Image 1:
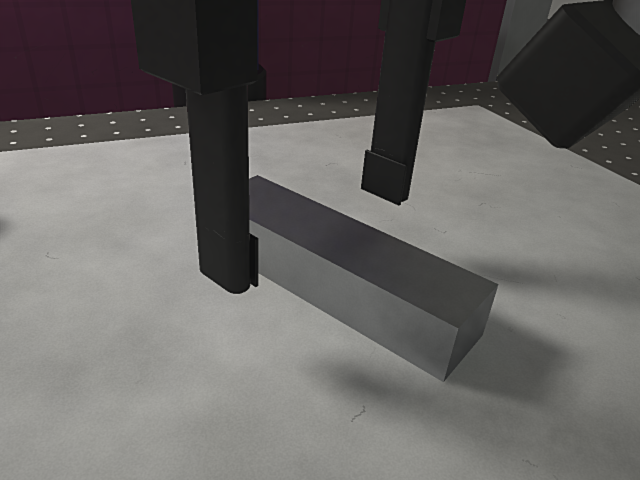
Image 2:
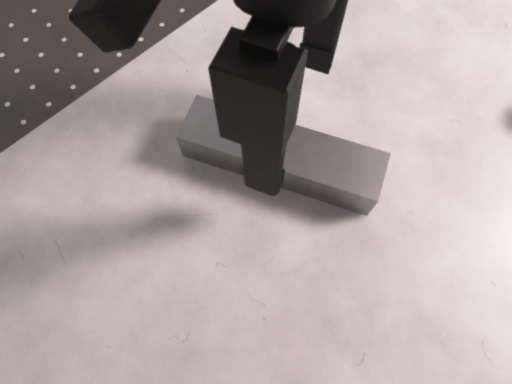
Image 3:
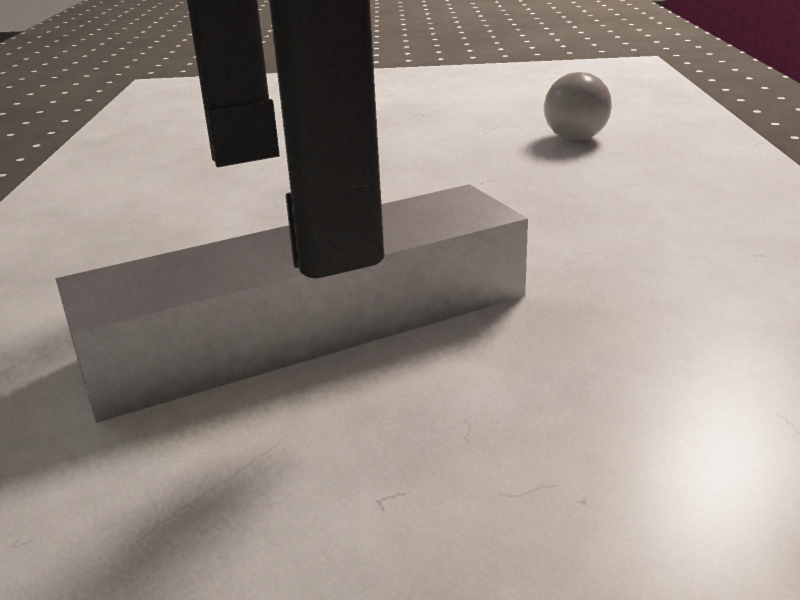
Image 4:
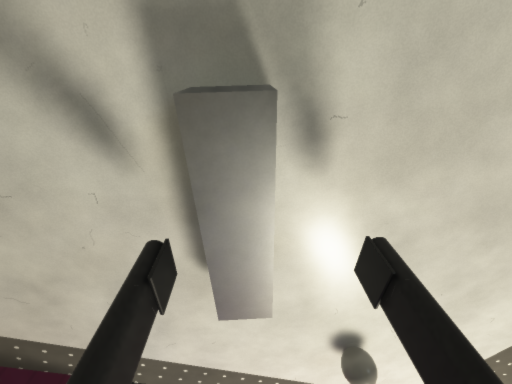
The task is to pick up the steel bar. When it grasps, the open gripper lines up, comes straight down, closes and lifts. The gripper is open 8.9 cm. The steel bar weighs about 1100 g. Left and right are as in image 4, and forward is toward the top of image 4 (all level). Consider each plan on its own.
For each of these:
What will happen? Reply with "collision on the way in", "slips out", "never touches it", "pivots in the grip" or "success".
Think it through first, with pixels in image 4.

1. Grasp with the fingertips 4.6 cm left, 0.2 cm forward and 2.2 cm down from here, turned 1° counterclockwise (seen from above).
Open fingertips: (99, 226) and (261, 222)
Their height above the table: 1.5 cm
Way in: a finger hits the steel bar at (265, 219).
Answer: collision on the way in

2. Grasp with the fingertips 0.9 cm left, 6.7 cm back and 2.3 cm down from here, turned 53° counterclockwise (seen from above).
Open fingertips: (216, 326) and (292, 263)
Their height above the table: 1.5 cm
Way in: clear.
The fingers overlap it by 1.4 cm from their tips.
They meet a corner or a slope.
That's too steep for friction to hold.
Answer: slips out

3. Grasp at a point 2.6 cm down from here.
Open fingertips: (186, 222) and (339, 220)
Their height above the table: 1.2 cm
Way in: clear.
The fingers overlap it by 1.7 cm from their tips.
Width at the pads: 3.6 cm
Once gripped, the pads press on it head-on.
Weight: about 1100 g
Center of mass: (239, 224), 0.0 cm horizontally from the middle of where it's gripped
The pads can hold that.
Answer: success
